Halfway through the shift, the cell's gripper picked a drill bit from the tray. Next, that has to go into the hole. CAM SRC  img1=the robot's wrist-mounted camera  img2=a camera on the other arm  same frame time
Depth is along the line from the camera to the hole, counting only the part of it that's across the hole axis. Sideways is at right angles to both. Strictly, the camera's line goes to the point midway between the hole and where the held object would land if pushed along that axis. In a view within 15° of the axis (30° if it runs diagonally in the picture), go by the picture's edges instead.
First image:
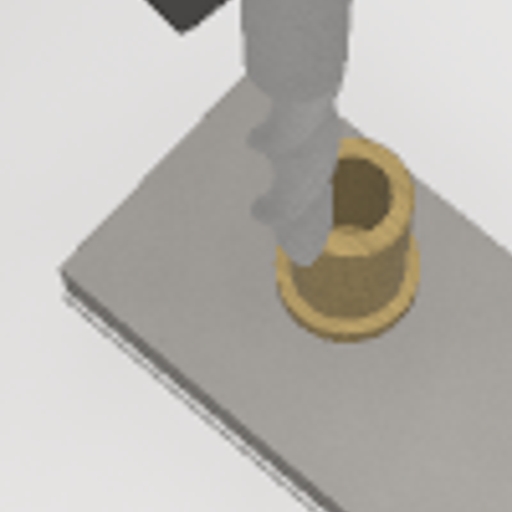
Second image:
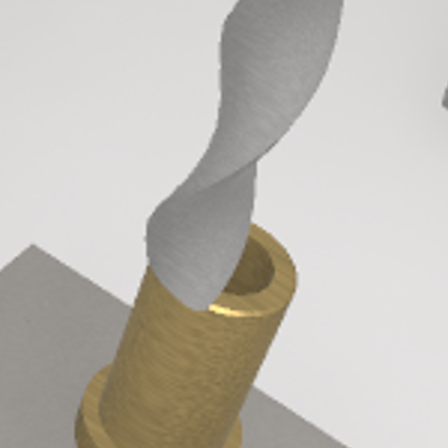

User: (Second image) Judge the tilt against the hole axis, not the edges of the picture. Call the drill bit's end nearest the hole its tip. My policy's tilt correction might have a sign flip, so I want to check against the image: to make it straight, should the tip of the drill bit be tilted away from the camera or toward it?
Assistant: The tip should be tilted toward the camera.
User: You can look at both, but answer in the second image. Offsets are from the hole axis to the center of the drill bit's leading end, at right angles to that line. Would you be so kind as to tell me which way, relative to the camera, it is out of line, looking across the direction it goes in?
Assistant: Toward the camera
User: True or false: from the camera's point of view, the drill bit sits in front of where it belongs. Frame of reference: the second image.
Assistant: True
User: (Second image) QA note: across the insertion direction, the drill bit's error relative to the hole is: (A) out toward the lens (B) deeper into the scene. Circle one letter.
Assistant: A
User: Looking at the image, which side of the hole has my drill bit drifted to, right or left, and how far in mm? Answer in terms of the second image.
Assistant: Left, 4.3 mm
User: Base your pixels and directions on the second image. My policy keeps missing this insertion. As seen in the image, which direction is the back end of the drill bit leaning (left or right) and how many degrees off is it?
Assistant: Right, 2 degrees
